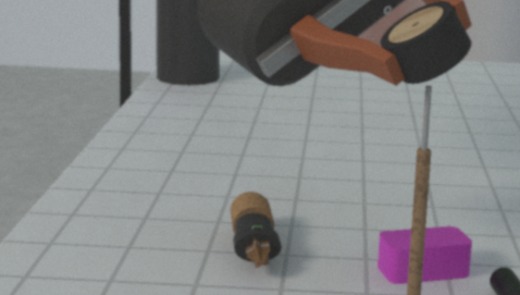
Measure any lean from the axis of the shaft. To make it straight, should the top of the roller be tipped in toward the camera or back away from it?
It should be tipped 14 degrees back away from the camera.
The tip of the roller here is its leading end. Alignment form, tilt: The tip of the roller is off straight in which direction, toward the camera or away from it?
The tip is off straight by 14° away from the camera.
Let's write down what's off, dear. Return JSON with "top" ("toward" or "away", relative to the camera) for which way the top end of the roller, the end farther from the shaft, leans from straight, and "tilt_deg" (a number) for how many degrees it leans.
{"top": "toward", "tilt_deg": 14}
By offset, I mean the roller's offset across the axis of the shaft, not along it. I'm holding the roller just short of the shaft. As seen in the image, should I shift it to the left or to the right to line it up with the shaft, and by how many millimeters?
To the left, 2.9 mm
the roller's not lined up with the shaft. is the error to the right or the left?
to the right
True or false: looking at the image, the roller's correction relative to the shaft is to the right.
False
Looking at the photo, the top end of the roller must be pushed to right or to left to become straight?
right
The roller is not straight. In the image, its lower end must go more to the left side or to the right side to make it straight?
left
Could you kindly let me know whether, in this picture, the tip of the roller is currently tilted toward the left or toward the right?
The tip is tilted toward the right.
